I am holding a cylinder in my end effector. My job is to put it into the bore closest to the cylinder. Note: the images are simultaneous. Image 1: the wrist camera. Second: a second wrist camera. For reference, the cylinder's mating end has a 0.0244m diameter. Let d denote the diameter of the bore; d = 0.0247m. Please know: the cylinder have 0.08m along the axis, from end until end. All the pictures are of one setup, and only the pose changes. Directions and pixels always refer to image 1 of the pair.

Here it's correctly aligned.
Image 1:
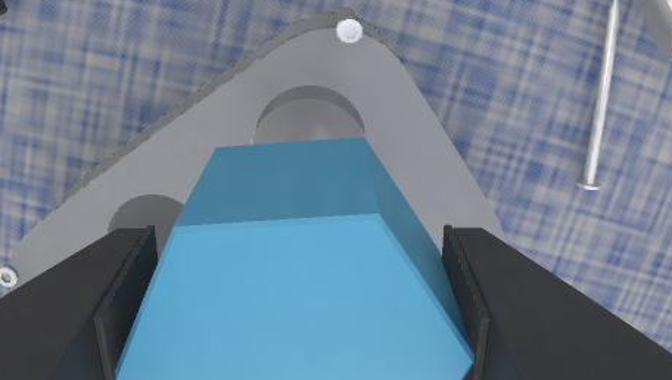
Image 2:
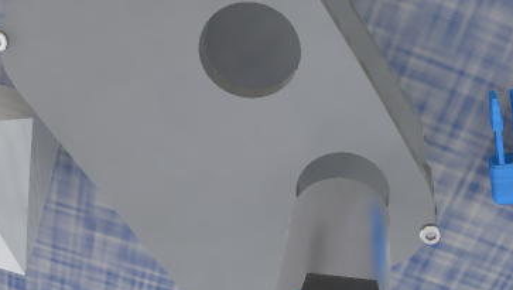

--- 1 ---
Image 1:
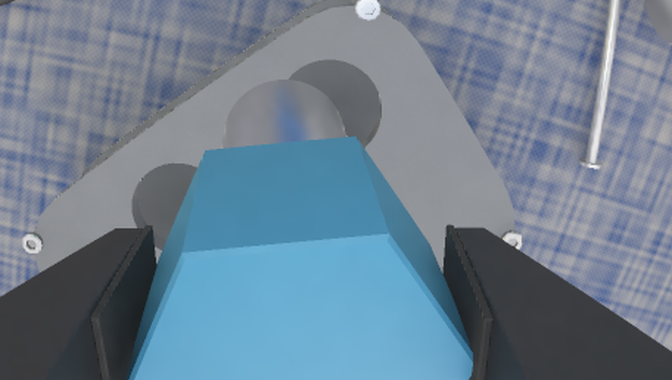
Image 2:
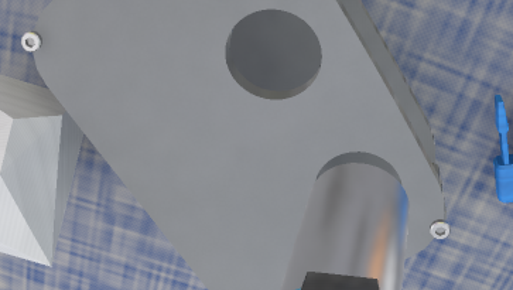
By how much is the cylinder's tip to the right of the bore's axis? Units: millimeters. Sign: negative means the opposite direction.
-9.4
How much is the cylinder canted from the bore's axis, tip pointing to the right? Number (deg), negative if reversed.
-4.4
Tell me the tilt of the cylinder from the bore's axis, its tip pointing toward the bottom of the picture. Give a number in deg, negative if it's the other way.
-4.4
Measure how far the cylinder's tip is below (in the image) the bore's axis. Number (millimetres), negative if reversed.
-0.1
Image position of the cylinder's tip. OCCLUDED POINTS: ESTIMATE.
(283, 134)
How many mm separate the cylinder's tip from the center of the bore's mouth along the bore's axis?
22.2 mm
